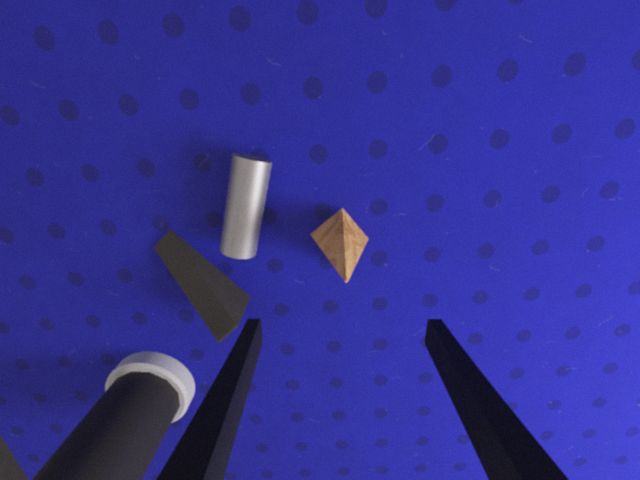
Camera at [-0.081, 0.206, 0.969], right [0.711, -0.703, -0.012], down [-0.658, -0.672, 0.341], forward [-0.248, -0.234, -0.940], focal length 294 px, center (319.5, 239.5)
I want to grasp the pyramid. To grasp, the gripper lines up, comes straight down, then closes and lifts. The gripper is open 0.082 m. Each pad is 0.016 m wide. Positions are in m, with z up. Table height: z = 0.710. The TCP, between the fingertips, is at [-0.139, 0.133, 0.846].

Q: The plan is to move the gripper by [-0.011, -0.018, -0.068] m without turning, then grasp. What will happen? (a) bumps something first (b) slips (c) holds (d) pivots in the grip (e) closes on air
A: e
